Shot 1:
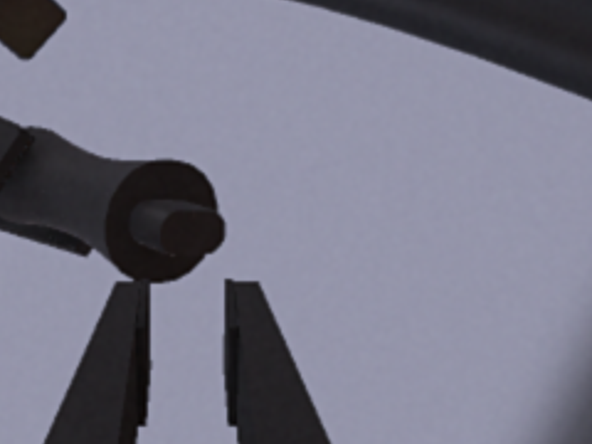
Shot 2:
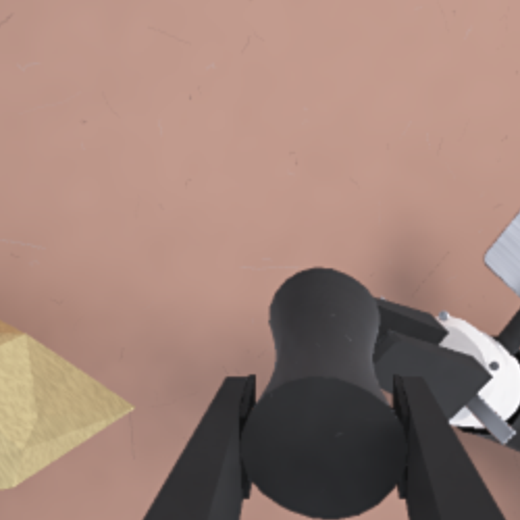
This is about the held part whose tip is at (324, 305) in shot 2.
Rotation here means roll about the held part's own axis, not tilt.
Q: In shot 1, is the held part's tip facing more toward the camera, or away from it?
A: toward
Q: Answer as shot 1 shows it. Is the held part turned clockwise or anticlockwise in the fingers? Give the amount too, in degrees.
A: anticlockwise, 30°
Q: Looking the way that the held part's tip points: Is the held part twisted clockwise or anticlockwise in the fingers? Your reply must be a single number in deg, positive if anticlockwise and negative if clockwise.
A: -30
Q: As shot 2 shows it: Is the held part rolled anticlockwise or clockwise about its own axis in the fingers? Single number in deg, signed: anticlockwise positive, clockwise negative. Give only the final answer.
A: -30
